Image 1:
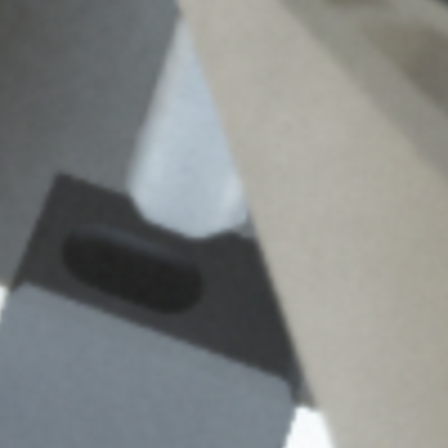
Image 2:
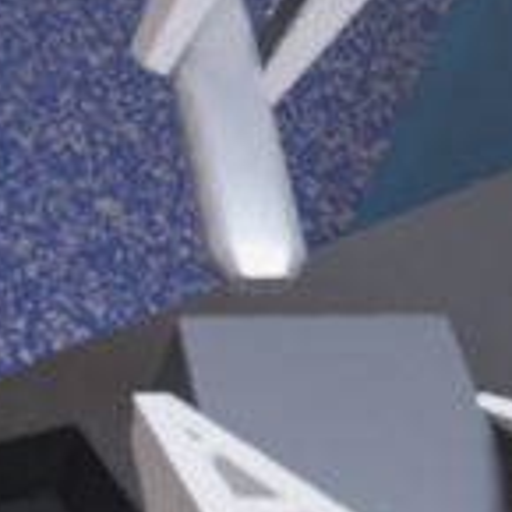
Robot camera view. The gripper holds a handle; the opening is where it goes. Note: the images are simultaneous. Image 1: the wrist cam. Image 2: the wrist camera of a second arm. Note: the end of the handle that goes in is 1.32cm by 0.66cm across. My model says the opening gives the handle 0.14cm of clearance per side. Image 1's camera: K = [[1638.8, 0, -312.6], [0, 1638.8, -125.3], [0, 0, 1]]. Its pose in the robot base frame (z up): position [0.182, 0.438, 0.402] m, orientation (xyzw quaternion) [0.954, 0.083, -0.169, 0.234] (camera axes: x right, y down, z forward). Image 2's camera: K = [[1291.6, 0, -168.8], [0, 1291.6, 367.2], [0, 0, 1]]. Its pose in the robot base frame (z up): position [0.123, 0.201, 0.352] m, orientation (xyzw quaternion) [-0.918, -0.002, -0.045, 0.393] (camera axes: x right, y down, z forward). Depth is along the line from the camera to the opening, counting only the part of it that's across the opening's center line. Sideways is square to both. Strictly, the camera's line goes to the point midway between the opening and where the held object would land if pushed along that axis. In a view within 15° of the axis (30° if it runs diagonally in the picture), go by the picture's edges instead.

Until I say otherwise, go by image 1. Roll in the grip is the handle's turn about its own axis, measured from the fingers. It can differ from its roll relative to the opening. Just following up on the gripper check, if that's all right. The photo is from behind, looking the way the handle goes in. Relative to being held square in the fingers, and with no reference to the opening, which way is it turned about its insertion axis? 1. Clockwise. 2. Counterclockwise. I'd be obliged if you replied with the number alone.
1
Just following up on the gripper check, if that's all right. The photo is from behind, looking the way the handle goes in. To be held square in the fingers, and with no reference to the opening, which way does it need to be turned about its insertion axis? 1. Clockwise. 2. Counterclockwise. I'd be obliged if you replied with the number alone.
2
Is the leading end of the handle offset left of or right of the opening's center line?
right
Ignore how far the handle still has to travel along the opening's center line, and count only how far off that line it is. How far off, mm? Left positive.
-3 mm
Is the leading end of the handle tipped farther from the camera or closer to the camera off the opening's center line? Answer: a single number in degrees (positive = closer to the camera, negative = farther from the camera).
-1
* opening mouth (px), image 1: x=131, y=268
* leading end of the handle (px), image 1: x=175, y=216
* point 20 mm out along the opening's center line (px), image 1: x=166, y=144
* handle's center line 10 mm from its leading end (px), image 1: x=198, y=154
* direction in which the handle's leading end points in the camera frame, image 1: [-0.05, 0.77, 0.63]
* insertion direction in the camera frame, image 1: [-0.02, 0.80, 0.60]
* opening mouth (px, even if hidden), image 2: x=253, y=353
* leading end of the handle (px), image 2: x=259, y=283
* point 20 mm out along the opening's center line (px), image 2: x=221, y=233
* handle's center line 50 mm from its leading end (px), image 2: x=205, y=27
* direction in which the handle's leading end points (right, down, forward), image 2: [-0.03, 0.81, -0.59]
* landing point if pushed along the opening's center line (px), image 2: x=278, y=350
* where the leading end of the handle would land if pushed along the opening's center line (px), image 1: x=156, y=281
